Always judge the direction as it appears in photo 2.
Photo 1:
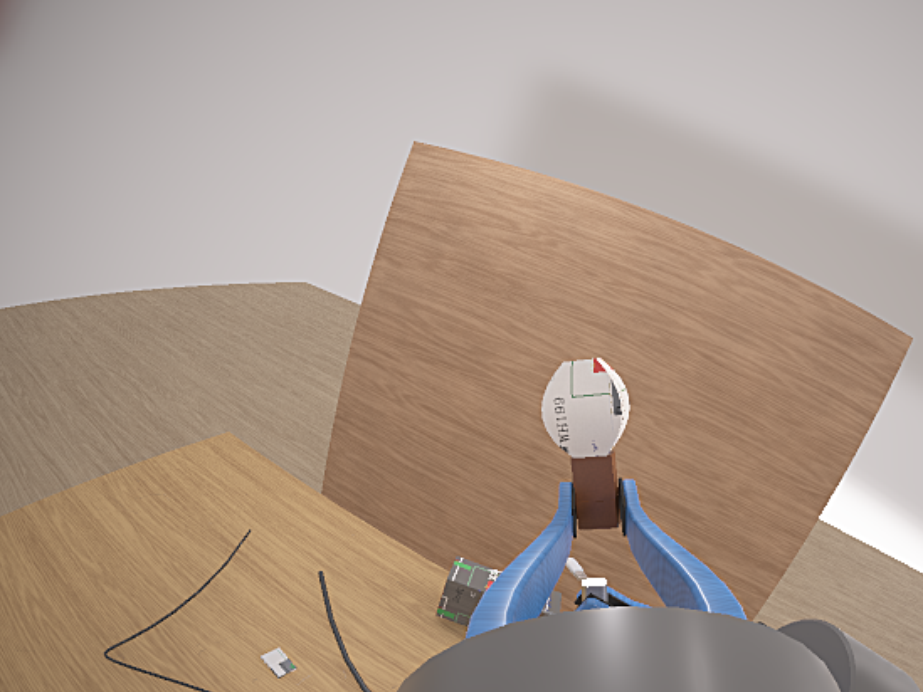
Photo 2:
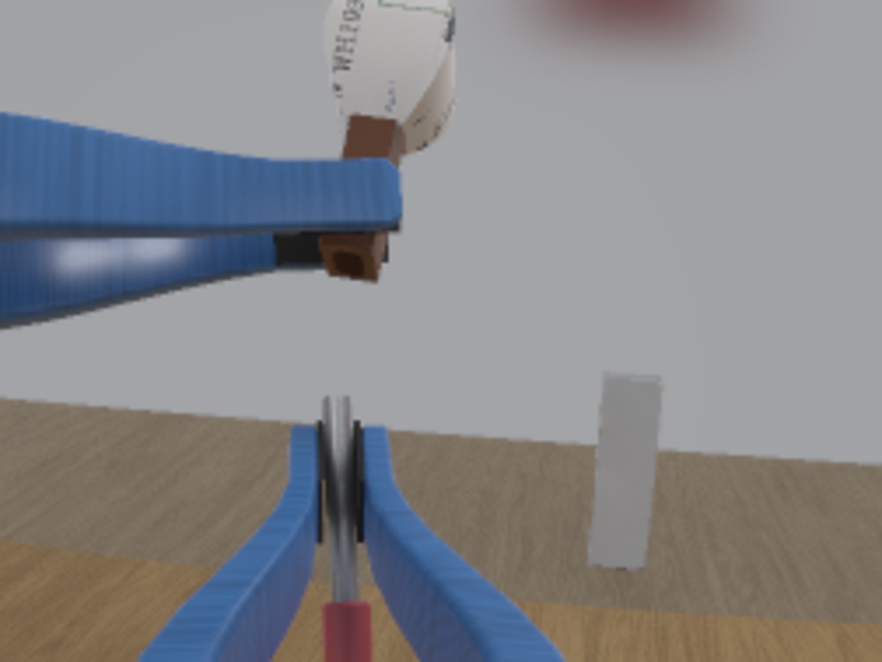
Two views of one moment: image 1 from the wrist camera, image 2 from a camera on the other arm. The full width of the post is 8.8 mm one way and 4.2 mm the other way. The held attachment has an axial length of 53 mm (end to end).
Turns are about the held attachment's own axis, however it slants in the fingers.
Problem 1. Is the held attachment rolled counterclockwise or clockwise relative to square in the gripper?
counterclockwise
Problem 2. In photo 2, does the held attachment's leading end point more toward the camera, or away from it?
toward
